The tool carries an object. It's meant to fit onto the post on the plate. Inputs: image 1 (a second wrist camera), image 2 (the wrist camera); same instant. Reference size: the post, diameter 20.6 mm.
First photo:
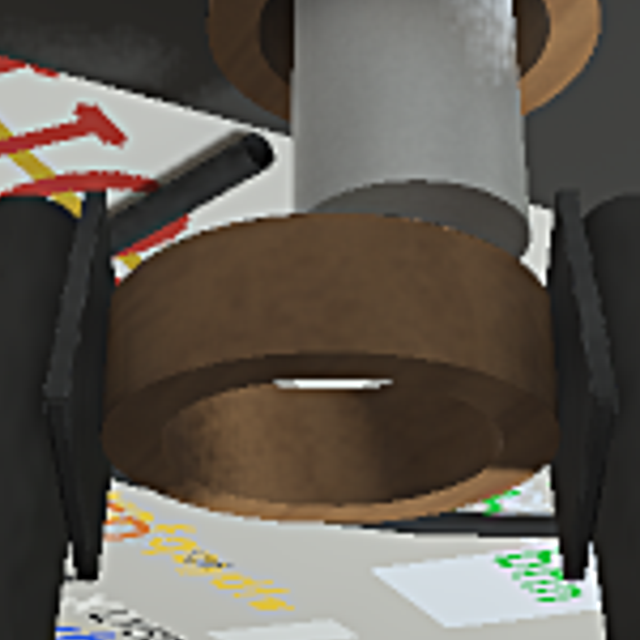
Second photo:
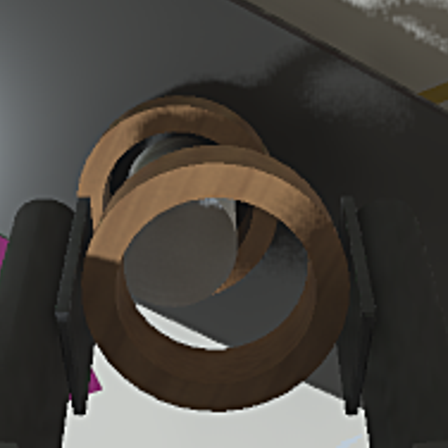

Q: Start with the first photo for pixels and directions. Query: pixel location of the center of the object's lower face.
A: (330,321)
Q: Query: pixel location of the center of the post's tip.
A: (411,242)
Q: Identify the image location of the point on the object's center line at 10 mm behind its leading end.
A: (330,433)
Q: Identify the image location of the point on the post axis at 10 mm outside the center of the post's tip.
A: (414,348)
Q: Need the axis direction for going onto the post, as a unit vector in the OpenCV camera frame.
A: [0.00, -0.85, 0.52]
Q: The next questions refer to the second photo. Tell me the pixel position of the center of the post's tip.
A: (171,246)
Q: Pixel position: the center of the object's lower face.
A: (215,265)
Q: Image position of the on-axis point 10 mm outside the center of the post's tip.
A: (168,268)
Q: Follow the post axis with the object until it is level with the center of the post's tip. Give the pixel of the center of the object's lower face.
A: (215,248)
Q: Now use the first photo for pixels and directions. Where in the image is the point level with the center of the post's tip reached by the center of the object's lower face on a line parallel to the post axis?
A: (330,241)
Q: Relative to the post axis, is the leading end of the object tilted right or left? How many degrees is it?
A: 0°
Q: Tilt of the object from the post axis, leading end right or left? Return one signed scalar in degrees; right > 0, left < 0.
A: 0
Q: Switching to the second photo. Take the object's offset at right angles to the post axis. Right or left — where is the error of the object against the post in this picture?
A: Right
